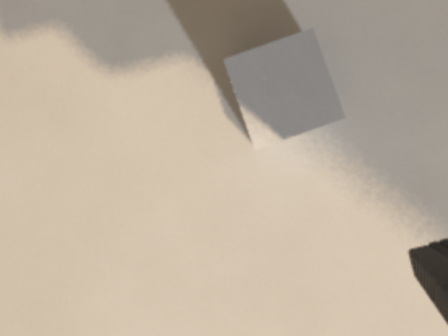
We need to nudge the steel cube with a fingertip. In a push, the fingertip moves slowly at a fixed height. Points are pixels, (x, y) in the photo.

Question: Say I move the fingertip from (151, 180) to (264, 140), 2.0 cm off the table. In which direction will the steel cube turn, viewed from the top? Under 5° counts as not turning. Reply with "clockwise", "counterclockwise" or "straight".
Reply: counterclockwise
